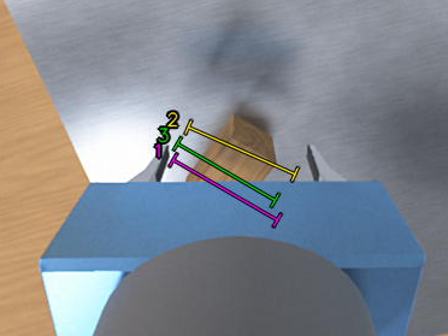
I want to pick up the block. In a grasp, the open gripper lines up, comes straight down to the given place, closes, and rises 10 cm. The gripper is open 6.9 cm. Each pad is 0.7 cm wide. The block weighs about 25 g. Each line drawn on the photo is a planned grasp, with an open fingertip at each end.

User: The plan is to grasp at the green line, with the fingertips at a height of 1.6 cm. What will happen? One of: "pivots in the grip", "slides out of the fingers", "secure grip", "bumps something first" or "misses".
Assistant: secure grip
